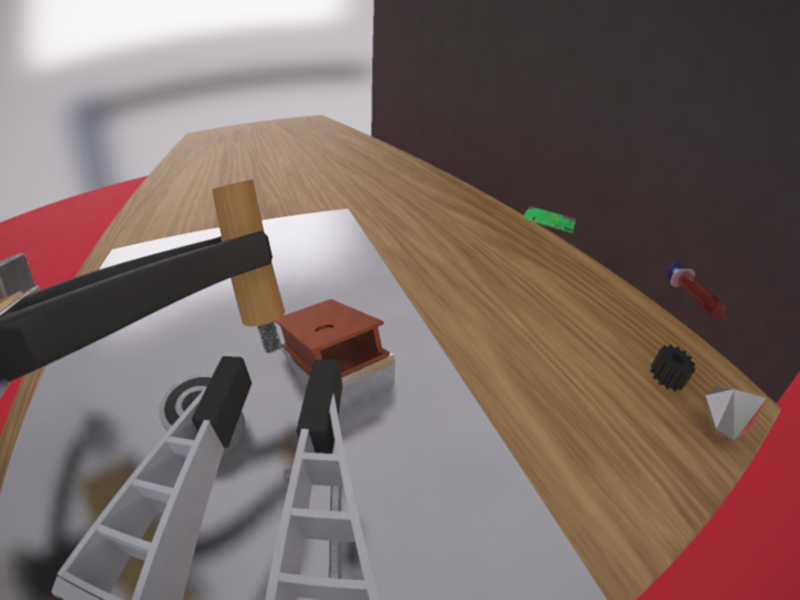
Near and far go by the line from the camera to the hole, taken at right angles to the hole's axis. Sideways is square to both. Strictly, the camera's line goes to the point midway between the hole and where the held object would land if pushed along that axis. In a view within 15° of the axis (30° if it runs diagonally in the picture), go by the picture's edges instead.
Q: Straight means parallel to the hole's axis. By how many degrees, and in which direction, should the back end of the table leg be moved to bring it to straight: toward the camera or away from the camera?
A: 2°, away from the camera

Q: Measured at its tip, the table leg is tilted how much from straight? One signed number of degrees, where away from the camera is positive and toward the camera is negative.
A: +2°

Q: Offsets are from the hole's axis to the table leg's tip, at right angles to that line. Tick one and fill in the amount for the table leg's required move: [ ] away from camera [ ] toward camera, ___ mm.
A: Away from camera, 9.8 mm

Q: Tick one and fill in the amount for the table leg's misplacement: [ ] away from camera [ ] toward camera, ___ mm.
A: Toward camera, 9.8 mm

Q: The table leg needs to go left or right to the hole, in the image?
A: Right

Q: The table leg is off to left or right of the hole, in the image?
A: Left
